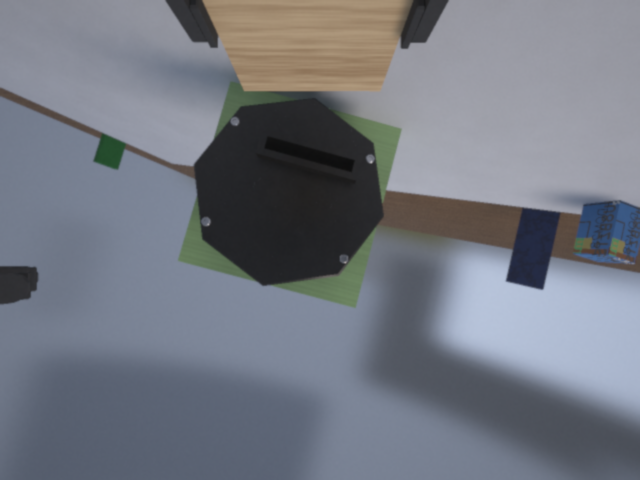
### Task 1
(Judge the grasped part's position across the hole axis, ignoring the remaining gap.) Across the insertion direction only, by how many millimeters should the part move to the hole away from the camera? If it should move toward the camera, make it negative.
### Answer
-6 mm

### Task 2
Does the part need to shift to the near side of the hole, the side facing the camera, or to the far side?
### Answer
near

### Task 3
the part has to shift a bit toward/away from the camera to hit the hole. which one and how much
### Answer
toward, 6 mm

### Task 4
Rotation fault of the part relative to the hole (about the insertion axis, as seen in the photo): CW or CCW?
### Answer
CCW

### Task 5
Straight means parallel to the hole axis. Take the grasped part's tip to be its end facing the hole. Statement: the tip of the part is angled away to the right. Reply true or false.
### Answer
true
